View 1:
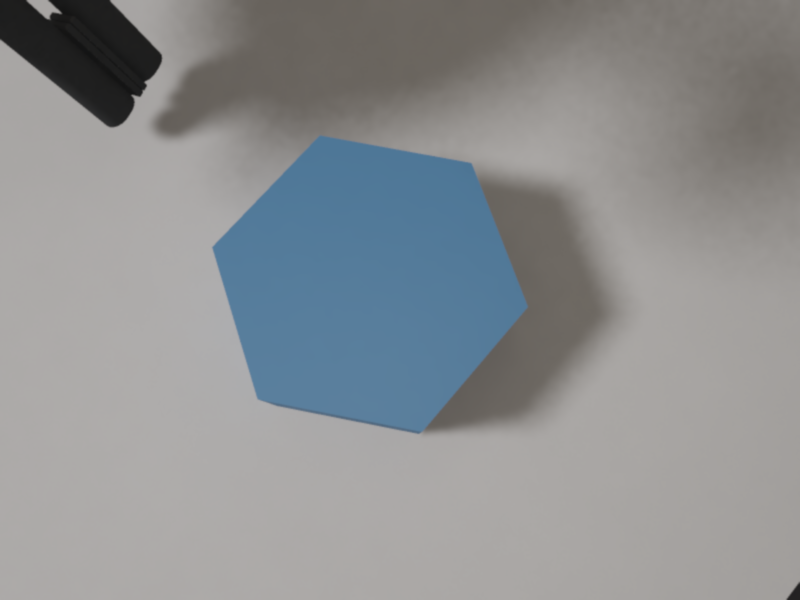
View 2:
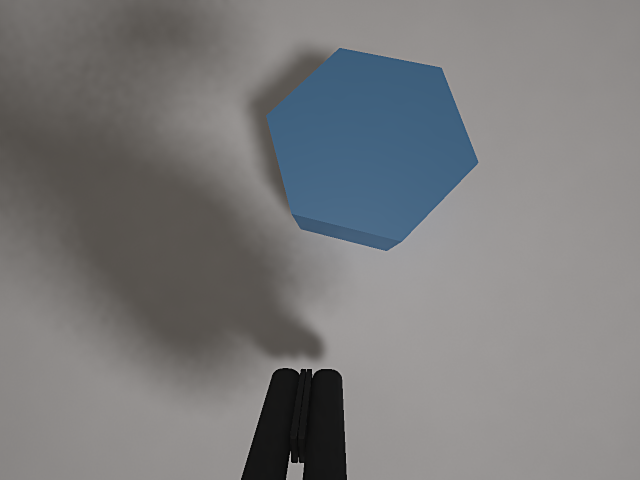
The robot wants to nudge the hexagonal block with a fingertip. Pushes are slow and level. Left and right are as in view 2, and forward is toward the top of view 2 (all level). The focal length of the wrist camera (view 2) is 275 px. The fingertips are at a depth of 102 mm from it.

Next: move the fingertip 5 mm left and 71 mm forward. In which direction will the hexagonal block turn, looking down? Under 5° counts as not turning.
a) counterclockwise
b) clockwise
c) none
b

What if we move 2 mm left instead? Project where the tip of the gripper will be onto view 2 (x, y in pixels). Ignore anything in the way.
(300, 378)

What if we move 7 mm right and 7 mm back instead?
(326, 399)

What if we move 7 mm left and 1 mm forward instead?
(288, 375)

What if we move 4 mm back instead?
(306, 391)

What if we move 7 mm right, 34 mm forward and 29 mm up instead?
(323, 287)
